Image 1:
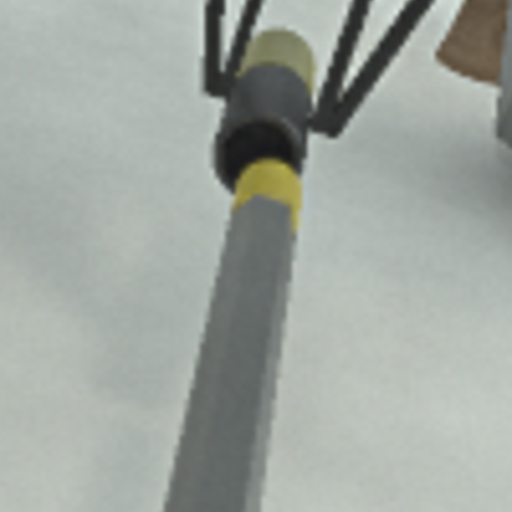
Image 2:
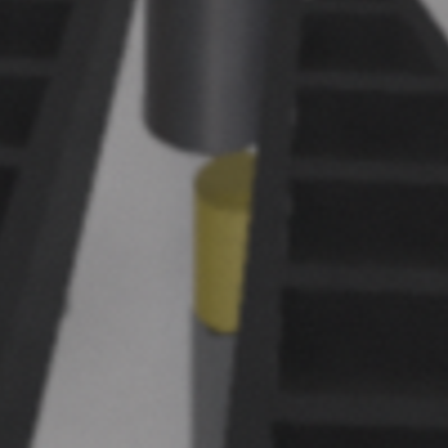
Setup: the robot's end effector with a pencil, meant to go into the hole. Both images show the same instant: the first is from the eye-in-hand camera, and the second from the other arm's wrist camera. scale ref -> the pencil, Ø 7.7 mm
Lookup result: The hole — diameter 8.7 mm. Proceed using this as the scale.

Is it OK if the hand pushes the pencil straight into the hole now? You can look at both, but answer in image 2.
No. Swing the pencil's rear end 4° toward the viewer, pivoting on its leading end. Shift the pencil 2 mm to the left and 2 mm toward the viewer. Then push it straight in.
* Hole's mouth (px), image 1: (258, 156)
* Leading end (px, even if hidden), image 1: (269, 190)
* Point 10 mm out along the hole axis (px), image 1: (254, 175)
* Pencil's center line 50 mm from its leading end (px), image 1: (243, 336)
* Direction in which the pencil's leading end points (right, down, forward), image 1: [-0.02, -0.31, 0.95]
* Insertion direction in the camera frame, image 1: [-0.04, -0.25, 0.97]
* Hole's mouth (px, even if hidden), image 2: (210, 118)
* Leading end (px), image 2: (239, 171)
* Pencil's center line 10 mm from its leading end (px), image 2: (237, 269)
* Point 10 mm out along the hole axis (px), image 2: (207, 224)
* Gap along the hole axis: 6 mm
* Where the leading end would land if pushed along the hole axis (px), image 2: (241, 106)
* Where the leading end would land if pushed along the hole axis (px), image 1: (271, 178)
